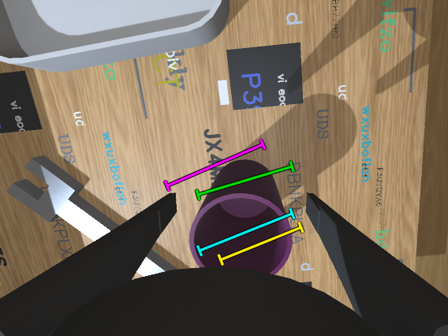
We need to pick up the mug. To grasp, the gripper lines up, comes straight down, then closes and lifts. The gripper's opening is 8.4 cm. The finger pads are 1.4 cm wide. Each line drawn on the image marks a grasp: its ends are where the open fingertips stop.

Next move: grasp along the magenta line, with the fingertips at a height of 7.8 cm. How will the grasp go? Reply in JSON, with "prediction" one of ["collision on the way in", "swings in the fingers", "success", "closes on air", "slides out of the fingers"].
{"prediction": "closes on air"}
